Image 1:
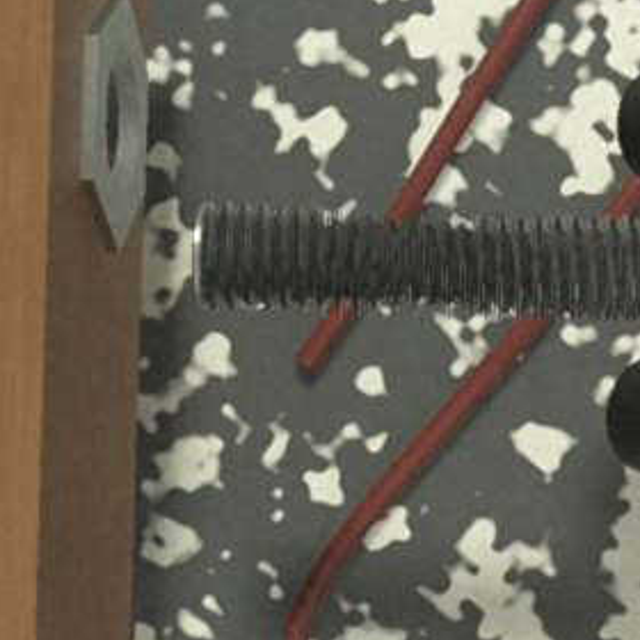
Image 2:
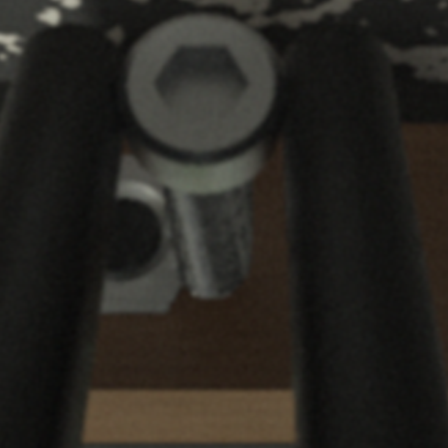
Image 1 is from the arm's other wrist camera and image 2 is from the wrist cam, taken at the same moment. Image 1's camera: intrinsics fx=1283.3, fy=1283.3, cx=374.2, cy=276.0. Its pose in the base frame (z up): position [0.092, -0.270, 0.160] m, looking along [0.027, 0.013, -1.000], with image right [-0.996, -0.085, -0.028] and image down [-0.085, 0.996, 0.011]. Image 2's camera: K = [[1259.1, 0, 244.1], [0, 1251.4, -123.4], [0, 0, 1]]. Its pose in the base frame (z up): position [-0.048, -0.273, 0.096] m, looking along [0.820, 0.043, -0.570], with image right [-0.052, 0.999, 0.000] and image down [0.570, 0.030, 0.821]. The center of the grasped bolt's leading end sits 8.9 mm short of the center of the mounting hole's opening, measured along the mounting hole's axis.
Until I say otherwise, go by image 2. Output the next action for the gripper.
Shift the grasped bolt 11.0 mm to the left and 9.1 mm away from the viewer. Then push it straight in.
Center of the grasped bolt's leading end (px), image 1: (200, 256)
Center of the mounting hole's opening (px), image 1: (123, 121)
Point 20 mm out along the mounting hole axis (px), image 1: (333, 127)
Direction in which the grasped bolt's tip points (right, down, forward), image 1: [-1.00, -0.03, 0.03]
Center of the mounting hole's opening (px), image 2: (122, 230)
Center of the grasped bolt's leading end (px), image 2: (212, 260)
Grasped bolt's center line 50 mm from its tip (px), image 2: (201, 91)
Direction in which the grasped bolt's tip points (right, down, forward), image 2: [0.00, 0.57, 0.82]
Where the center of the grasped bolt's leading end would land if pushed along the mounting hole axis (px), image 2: (214, 281)
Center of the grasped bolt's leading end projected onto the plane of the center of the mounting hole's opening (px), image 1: (101, 252)
